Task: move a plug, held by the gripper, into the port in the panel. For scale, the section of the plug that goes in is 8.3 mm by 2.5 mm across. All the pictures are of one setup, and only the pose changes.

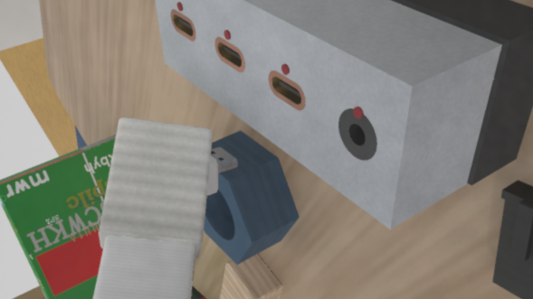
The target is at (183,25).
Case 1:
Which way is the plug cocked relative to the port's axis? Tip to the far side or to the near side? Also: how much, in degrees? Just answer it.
4° to the far side
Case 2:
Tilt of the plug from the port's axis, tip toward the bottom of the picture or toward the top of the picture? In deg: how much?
6° down
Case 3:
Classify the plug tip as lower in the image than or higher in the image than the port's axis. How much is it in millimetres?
32 mm lower
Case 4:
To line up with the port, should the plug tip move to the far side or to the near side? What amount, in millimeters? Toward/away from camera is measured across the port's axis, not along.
2 mm to the far side
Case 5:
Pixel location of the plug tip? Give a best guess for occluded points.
(228,156)
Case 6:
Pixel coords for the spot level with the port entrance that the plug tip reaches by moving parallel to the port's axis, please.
(236,153)
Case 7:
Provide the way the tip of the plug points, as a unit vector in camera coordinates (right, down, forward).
[0.81, -0.31, 0.49]
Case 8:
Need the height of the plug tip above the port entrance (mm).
2

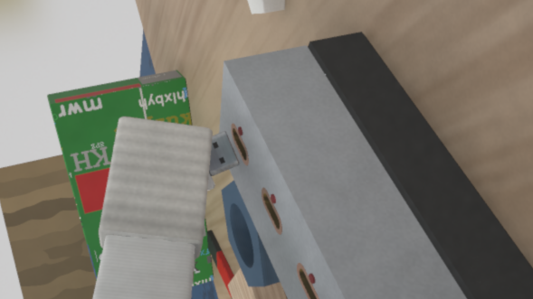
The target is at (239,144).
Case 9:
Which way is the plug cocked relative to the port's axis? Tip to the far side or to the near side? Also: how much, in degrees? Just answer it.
14° to the near side
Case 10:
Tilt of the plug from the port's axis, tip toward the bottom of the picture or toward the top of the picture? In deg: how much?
10° up
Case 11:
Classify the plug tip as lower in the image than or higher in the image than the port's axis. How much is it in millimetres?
0 mm
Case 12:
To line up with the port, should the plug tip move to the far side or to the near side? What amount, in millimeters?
1 mm to the far side
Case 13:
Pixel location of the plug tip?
(232,147)
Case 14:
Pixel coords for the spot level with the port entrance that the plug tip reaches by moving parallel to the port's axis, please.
(241,145)
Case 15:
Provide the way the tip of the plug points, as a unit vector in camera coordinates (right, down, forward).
[0.92, -0.39, 0.01]
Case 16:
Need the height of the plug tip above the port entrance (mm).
2

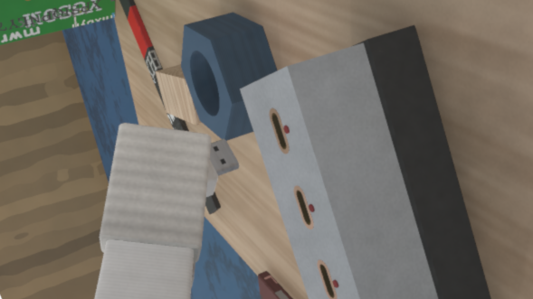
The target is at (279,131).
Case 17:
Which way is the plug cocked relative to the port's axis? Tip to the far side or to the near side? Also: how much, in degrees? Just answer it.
1° to the far side
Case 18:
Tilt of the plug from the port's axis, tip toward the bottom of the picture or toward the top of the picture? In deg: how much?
0°
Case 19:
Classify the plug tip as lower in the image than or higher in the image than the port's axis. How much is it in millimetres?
1 mm lower
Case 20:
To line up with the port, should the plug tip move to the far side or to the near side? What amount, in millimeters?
3 mm to the near side
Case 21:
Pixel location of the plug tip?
(231,153)
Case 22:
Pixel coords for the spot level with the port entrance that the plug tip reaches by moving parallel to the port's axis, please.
(276,137)
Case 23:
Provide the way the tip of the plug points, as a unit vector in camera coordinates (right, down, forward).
[0.87, -0.34, 0.36]
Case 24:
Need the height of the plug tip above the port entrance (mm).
12

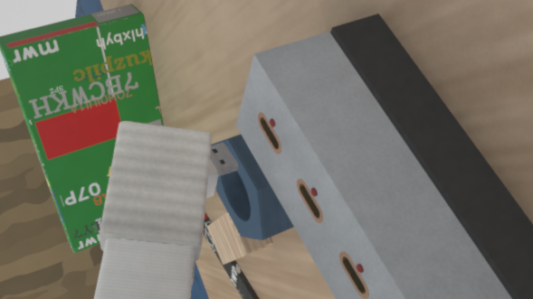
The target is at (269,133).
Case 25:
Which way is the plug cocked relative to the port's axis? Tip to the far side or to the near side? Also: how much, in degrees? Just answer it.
5° to the far side
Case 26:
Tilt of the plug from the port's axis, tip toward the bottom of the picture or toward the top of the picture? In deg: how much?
2° down
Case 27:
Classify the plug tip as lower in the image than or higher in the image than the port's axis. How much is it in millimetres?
2 mm lower
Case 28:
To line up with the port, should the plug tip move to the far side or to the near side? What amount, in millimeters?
4 mm to the near side
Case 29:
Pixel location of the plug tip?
(230,156)
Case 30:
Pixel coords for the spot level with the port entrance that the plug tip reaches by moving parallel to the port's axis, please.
(266,143)
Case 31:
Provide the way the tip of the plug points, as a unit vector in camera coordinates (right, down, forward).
[0.85, -0.31, 0.42]
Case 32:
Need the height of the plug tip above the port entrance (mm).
10

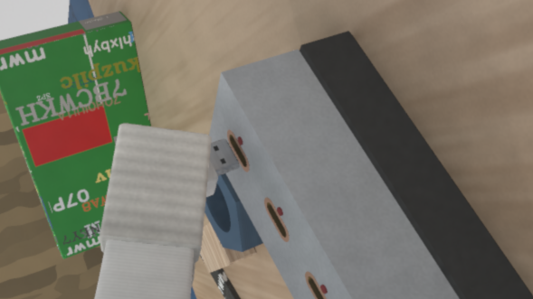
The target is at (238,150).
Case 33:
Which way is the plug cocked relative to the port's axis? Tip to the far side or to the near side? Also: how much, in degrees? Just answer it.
0°
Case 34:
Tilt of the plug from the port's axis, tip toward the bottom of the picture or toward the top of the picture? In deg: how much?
0°
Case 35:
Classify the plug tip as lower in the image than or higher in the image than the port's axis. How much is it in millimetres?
0 mm
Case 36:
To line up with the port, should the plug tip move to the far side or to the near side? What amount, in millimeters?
0 mm
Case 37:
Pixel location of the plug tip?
(231,153)
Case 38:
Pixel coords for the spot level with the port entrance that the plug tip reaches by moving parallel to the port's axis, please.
(238,150)
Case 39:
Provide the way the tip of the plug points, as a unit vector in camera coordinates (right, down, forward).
[0.88, -0.35, 0.34]
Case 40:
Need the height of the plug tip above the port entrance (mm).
2
